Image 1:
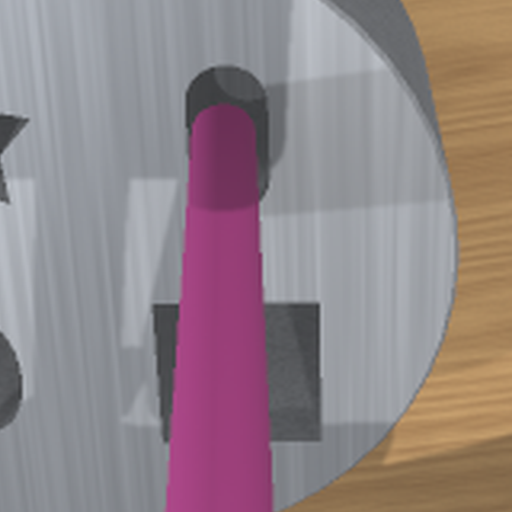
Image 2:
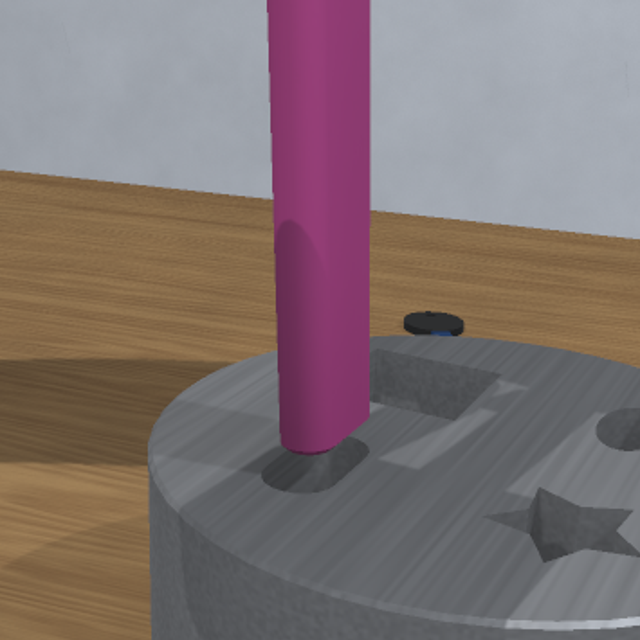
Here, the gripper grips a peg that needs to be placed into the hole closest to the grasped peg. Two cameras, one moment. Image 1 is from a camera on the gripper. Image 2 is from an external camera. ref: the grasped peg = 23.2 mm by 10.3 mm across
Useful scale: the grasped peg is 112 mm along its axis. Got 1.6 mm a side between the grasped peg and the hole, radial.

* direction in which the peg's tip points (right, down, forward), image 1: [-0.07, -0.42, 0.91]

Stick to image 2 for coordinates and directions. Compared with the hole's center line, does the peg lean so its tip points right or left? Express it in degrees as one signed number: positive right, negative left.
3
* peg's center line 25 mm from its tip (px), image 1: [224, 236]

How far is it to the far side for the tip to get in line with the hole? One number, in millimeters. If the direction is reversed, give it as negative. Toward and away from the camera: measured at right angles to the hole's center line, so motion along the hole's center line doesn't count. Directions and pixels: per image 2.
-2.5
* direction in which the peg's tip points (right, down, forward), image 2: [0.03, 0.93, 0.38]
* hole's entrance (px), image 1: [228, 140]
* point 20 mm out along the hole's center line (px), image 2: [321, 357]
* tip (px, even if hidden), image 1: [225, 167]
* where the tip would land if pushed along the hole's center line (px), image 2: [324, 456]

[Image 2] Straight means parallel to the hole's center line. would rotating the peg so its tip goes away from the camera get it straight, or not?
yes

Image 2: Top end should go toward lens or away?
toward
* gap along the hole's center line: 4.6 mm
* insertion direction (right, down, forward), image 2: [-0.03, 0.91, 0.41]
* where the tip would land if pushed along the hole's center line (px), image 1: [227, 156]
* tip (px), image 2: [326, 433]
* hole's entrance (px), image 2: [316, 462]
